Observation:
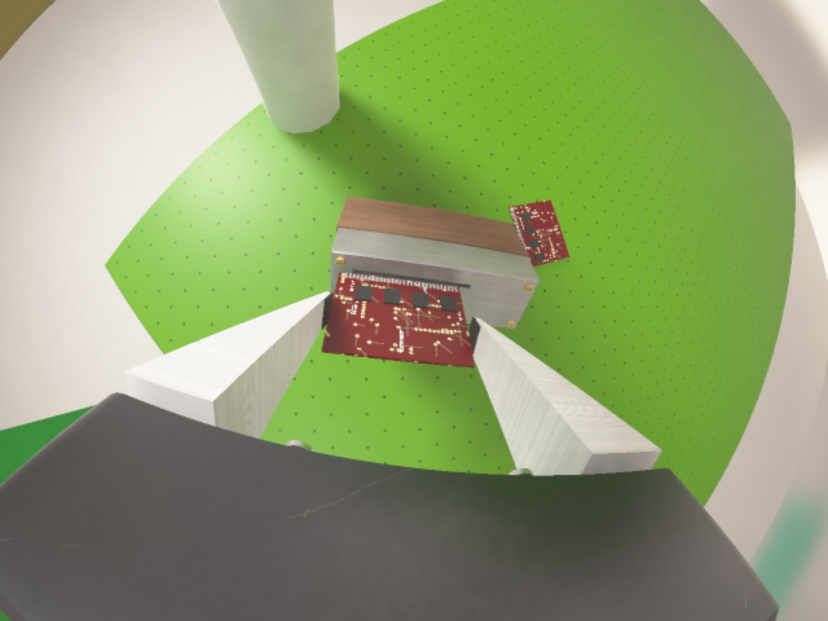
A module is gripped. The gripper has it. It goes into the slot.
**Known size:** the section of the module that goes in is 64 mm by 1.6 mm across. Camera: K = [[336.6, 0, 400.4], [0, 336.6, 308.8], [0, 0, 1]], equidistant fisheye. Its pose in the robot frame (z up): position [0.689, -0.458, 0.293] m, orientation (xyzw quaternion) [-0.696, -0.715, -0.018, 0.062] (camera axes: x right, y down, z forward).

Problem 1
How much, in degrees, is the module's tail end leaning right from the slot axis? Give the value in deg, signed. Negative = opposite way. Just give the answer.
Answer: 0
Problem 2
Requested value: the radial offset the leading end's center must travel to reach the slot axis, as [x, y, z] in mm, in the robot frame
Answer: [1.0, 7.0, -0.4]
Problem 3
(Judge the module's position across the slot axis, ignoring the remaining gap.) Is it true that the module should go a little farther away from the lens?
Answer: Yes
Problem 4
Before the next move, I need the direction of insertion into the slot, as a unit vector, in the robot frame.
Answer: [-0.71, 0.06, -0.70]
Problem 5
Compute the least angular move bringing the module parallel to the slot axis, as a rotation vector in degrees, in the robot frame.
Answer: [0, 0, 0]
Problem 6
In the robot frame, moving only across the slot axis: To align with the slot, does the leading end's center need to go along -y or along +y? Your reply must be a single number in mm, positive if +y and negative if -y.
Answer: 7.0
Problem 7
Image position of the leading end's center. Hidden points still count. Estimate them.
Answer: (399, 280)
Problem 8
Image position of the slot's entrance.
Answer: (412, 278)
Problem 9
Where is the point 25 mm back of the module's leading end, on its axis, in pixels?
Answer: (399, 312)
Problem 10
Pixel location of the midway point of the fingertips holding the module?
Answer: (400, 318)
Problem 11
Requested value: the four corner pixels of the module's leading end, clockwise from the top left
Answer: (341, 272), (457, 287), (456, 289), (341, 274)
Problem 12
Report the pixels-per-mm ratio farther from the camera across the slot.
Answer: 1.5
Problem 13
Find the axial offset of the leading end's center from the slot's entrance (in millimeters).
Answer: 3.9
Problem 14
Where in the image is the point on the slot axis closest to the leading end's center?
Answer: (412, 283)
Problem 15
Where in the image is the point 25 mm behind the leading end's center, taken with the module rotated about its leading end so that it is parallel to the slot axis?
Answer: (399, 312)
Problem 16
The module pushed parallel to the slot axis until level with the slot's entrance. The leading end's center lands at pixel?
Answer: (399, 276)
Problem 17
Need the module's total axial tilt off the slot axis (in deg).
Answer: 0
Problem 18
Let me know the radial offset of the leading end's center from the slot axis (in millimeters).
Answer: 7.1
